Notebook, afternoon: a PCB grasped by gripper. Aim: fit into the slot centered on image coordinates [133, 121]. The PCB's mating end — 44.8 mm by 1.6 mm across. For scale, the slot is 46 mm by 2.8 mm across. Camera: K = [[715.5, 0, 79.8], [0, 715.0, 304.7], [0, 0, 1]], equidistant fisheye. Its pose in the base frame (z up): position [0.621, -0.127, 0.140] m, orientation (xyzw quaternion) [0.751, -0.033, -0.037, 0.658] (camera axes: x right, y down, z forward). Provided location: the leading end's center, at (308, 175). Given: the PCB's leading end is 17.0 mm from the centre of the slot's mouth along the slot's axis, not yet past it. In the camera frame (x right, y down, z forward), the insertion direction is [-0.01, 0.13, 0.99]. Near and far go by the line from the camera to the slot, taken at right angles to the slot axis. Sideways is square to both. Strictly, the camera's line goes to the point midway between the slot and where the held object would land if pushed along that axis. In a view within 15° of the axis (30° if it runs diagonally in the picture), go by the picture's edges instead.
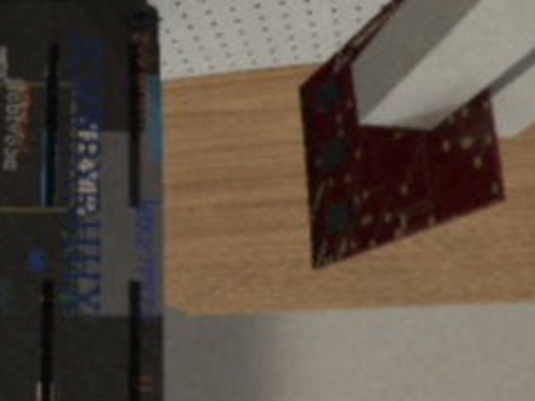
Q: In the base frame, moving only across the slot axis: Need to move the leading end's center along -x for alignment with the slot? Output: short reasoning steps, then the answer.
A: Move right ≈ -43.6 mm, along [0.86, -0.10, 0.50]
Move farther from the camera ≈ -3.7 mm, along [0.50, -0.06, -0.87]
x: -43.6 × 0.86 + -3.7 × 0.5 = -39.3 mm
=> Yes
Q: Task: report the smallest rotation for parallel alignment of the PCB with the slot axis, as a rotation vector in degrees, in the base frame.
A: [-1, 0, 7]
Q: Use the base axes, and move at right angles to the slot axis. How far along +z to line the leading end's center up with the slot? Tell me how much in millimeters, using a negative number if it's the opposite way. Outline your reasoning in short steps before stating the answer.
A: Move right ≈ -43.6 mm, along [0.86, -0.10, 0.50]
Move farther from the camera ≈ -3.7 mm, along [0.50, -0.06, -0.87]
z: -43.6 × 0.5 + -3.7 × -0.87 = -18.6 mm
=> -18.6
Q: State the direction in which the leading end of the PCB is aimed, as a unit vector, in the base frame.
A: [-0.24, -0.97, -0.01]
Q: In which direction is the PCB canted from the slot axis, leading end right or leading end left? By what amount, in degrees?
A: 7° left
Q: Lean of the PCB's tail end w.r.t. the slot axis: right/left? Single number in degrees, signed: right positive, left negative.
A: 7
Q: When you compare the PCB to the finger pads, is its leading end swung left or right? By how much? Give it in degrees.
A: 7° left
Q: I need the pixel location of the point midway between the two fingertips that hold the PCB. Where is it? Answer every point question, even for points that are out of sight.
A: (434, 102)
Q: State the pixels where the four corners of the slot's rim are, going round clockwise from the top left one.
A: (127, 42), (138, 42), (140, 207), (128, 207)
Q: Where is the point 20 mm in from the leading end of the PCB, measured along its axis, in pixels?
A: (348, 149)
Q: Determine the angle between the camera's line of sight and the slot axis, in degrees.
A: 23
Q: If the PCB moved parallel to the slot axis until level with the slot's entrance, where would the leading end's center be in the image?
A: (287, 195)
